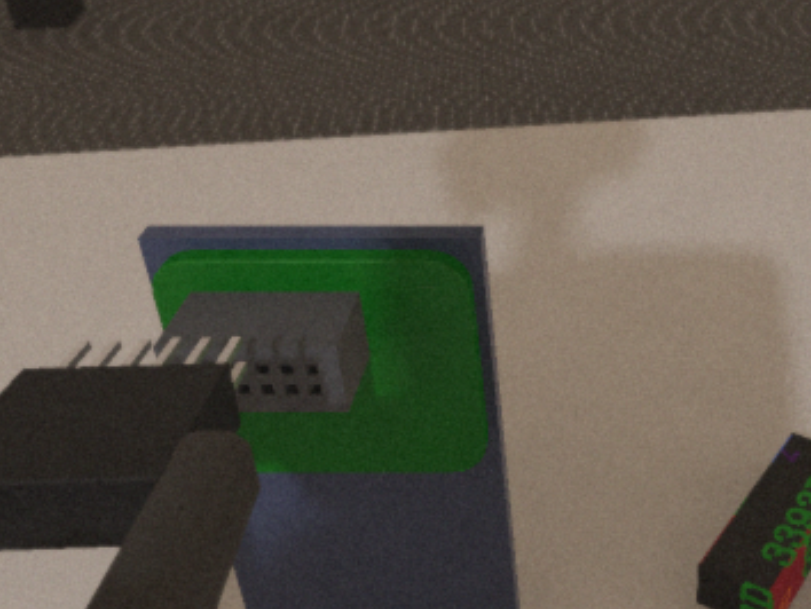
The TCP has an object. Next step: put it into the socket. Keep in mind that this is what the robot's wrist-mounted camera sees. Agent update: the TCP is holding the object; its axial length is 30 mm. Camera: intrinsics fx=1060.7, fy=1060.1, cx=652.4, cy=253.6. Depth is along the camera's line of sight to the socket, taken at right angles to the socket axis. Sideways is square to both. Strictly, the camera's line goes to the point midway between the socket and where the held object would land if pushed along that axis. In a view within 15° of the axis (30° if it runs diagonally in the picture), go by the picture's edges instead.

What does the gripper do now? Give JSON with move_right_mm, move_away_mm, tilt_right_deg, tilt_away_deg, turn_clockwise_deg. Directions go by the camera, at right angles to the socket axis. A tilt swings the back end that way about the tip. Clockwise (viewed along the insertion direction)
{"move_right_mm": 11.0, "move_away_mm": 16.0, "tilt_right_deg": 1, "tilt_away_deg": 7, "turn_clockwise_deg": 0}
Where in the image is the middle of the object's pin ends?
(164, 355)
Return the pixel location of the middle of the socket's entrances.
(252, 380)
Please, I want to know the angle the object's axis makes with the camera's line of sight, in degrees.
36.1
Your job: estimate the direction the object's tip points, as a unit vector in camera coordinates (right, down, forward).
[-0.05, -0.41, 0.91]
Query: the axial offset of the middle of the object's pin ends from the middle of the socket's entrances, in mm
20.1
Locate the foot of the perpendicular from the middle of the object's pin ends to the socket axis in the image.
(201, 477)
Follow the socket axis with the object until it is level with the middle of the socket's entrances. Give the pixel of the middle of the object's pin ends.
(223, 266)
